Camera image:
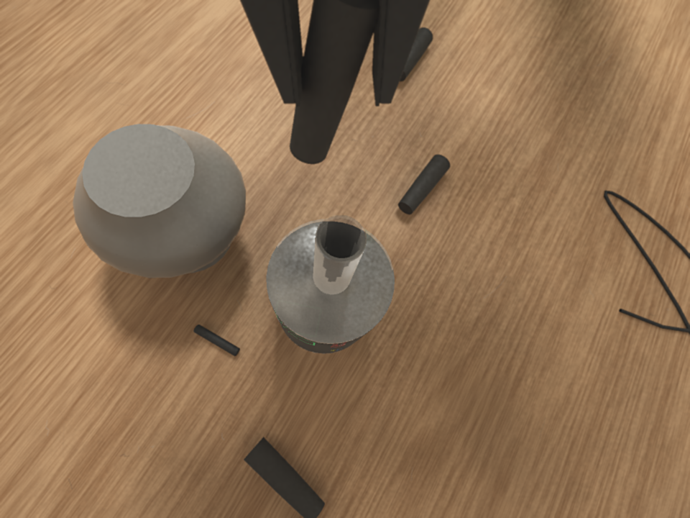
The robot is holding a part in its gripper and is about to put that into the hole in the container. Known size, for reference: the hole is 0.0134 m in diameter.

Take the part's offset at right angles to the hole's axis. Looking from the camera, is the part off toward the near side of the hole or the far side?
Far side

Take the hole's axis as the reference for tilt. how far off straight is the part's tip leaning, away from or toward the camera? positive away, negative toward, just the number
-12°

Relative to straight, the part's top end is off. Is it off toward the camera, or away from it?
away

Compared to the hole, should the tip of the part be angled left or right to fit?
Right.

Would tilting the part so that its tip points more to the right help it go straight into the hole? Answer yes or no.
yes

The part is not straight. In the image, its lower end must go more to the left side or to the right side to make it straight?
right

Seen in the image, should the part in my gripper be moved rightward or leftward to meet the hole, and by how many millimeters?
Rightward, 12.5 mm
